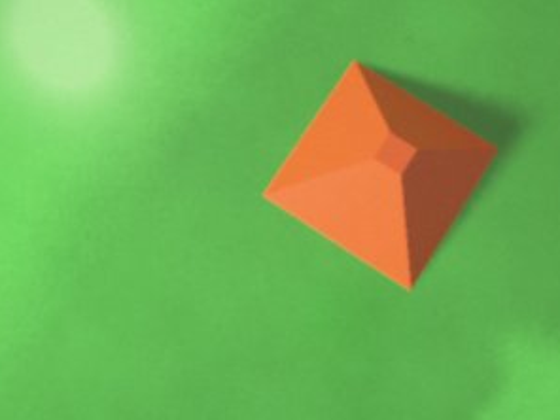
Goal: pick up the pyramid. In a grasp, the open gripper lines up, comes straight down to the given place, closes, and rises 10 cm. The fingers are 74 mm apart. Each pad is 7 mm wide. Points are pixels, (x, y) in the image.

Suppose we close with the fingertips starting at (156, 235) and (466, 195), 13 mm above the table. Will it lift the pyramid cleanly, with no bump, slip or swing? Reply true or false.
false
